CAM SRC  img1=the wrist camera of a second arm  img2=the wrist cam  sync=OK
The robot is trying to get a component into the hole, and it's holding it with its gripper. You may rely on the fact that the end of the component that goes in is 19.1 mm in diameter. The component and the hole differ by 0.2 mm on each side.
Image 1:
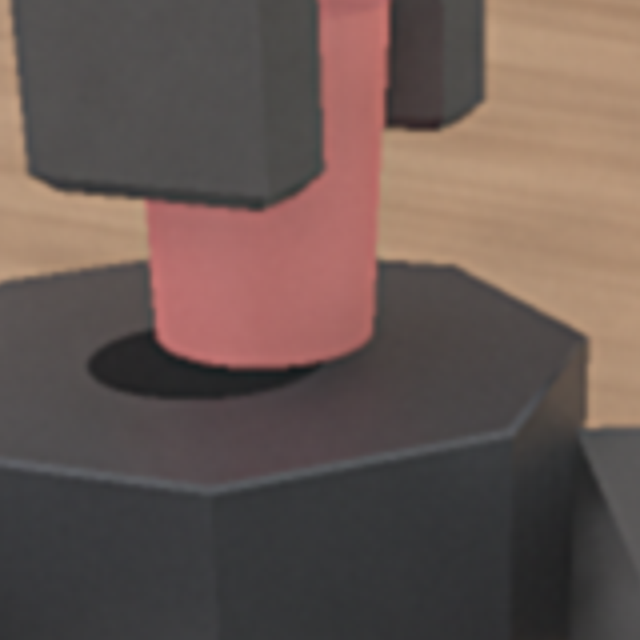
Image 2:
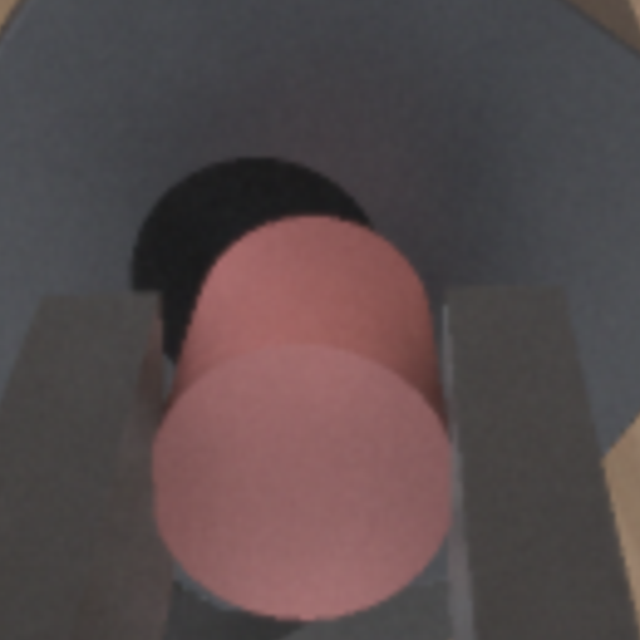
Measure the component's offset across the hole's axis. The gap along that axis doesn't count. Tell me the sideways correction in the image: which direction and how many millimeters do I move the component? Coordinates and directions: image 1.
Left, 5 mm
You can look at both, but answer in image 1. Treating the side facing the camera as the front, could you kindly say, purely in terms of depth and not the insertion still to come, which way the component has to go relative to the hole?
Toward the front
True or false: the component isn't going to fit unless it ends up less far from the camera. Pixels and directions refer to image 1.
True
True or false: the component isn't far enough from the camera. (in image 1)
False
